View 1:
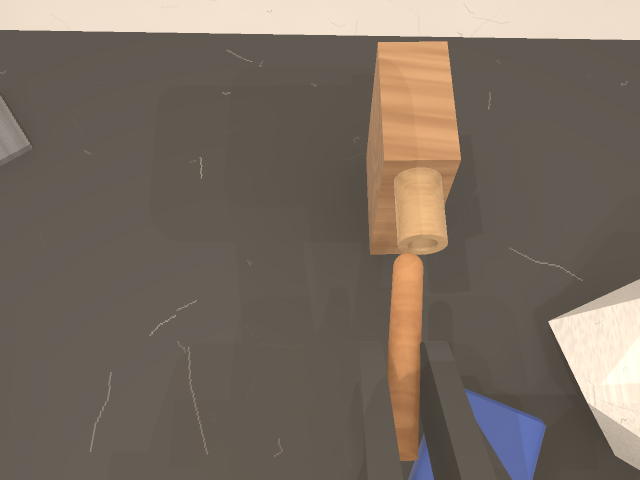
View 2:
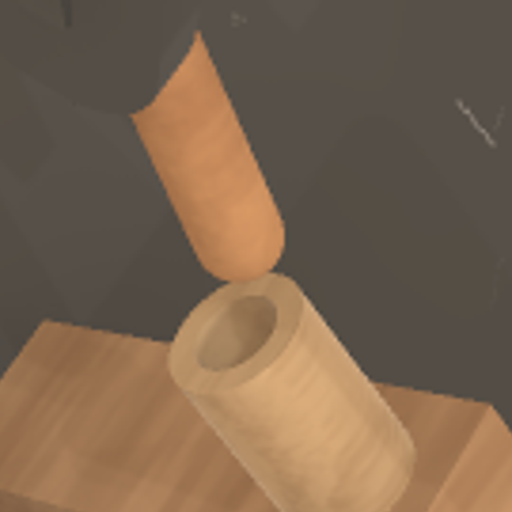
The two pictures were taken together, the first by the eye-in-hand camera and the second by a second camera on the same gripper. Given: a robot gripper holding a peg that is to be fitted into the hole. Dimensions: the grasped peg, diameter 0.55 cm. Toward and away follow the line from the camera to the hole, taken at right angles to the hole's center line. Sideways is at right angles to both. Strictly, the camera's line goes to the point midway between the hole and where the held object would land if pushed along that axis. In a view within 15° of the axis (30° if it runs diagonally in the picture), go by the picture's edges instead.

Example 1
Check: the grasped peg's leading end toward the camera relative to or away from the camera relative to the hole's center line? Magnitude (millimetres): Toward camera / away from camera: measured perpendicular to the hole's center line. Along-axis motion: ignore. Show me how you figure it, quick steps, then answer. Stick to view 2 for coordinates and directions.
View 2: leading end at (253, 268), hole at (235, 332)
View 1: leading end at (408, 255), hole at (422, 244)
Let g be the gap along the axis, d the offset away from view 2's camera, and s the offset to the right in view 2
s ≈ 3.2 mm
In view 2 it looks 2.3 mm out along the axis: 0.81 g + 0.59 d - 0.01 s = 2.3
In view 1 it looks -2.7 mm across the axis (right is positive): -0.62 d - 0.78 s = -2.7
Solving: g = 2.6 mm, d = 0.3 mm
=> 0.3 mm away

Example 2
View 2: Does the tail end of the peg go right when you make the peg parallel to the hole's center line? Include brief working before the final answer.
Leading end at (253, 268)
10 mm back along its center line: (196, 144)
If it were straight, that would be at (167, 156)
The difference has a component of 29.9 px right
At about 17.2 px/mm, that's 29.9 / 17.2 = 1.7 mm
Its tail end leans asin(1.7 / 10) = 10° that way, so its leading end points left
=> no

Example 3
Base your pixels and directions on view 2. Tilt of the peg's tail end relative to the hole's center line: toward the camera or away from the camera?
toward
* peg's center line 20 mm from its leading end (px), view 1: (404, 355)
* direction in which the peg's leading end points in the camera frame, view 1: [0.12, -0.83, 0.55]
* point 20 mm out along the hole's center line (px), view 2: (57, 104)
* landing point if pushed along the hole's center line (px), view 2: (275, 297)
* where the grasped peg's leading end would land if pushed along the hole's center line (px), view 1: (407, 242)

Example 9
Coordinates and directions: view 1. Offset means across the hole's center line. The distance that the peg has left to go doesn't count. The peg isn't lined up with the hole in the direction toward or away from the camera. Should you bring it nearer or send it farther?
Farther

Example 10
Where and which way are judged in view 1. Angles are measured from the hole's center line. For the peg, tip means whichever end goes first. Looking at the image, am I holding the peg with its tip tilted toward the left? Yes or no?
No

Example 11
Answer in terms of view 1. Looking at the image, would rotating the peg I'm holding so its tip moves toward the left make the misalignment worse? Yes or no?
No
